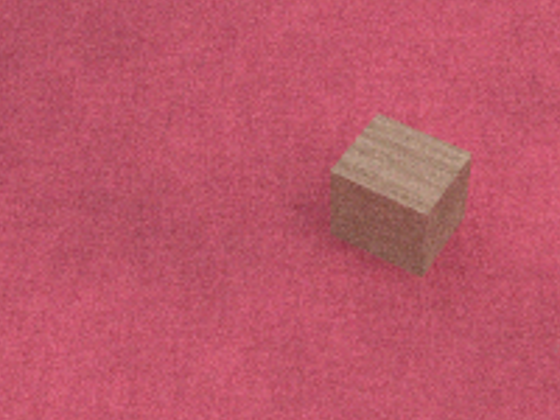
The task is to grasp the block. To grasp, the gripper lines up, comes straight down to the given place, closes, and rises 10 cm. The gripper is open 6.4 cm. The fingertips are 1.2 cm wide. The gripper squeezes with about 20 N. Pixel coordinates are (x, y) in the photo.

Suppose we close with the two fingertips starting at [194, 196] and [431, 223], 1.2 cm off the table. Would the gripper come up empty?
Yes.
